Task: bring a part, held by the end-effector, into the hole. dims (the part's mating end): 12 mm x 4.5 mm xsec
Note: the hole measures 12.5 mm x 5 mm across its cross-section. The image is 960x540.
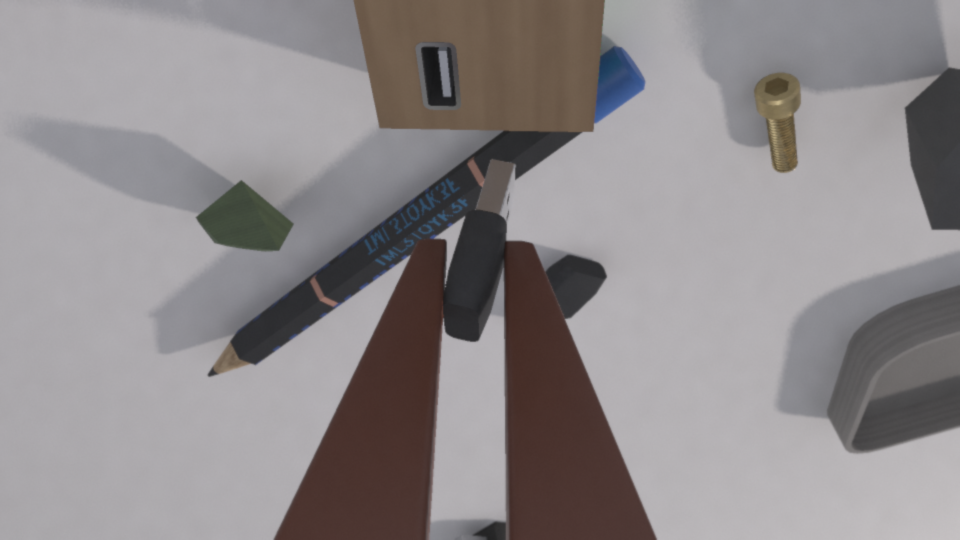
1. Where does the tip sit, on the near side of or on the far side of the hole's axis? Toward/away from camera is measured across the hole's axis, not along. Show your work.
Tip at (503, 180), hole at (439, 77)
Gap along the axis ≈ 5.5 mm
Pushed straight in, it lands at (504, 159)
Its miss has a component of 72.3 px to the far side
Scale that way ≈ 4.22 px/mm
Offset = 72.3 / 4.22 = 17.1 mm
So: far side
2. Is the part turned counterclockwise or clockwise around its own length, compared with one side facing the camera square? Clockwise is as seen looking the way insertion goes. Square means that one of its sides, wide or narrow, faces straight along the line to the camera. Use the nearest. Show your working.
Across its tip, its midline runs from (491, 178) to (514, 182)
Square to the camera, that would run from (491, 176) to (514, 183)
So it's rolled about 9° counterclockwise
So: counterclockwise
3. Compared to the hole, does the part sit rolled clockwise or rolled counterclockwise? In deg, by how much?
clockwise, 3°
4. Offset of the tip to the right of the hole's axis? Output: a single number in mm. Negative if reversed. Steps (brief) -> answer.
Tip at (503, 180), hole at (439, 77)
Gap along the axis ≈ 5.5 mm
Pushed straight in, it lands at (504, 159)
Its miss has a component of 75.1 px right
Scale that way ≈ 5.6 px/mm
Offset = 75.1 / 5.6 = 13.4 mm
So: +13.4
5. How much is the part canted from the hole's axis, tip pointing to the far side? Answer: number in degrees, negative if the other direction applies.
-9
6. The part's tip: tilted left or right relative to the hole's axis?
right
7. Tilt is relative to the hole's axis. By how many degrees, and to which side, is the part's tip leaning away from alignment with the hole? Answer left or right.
9 degrees, right
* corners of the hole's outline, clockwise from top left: (420, 46), (450, 46), (456, 106), (428, 105)
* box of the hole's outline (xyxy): [420, 46, 456, 106]
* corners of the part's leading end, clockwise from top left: (490, 157), (515, 162), (514, 201), (491, 196)
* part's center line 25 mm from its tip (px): (468, 298)
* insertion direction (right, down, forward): [0.08, -0.79, 0.60]
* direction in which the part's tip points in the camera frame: [0.25, -0.85, 0.47]
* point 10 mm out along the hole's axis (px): (432, 117)
